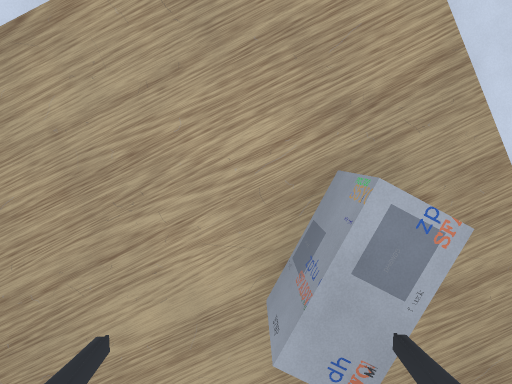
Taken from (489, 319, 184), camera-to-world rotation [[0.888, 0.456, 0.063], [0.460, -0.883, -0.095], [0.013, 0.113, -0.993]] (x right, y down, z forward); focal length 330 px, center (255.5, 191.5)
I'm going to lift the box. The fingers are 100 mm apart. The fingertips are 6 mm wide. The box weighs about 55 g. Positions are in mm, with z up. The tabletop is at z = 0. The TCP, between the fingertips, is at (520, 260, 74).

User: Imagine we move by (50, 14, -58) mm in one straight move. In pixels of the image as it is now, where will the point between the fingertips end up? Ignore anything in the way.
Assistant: (348, 298)

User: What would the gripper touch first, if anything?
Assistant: The box
